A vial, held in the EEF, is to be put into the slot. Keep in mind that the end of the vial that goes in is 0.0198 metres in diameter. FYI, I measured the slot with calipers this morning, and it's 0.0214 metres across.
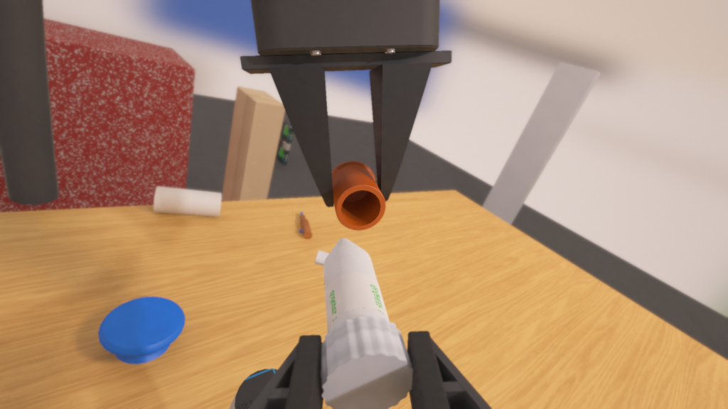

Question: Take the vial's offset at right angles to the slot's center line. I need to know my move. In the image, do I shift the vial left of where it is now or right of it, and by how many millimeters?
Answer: Right of it, 13.2 mm

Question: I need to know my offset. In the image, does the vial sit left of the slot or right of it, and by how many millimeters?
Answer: Left of it, 13.2 mm

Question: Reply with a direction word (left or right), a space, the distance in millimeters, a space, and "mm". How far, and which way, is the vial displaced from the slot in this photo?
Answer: left 13.2 mm
